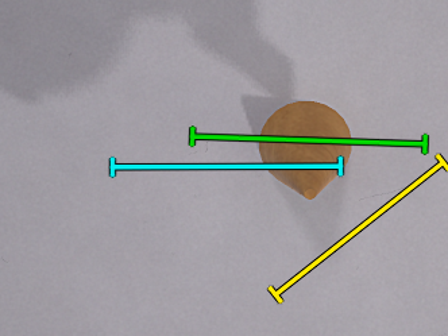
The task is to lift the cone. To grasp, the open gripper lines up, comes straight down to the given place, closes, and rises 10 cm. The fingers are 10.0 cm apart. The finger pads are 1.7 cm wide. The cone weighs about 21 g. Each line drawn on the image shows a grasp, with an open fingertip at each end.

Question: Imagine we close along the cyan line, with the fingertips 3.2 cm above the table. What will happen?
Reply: It's held firmly, and lifts cleanly.
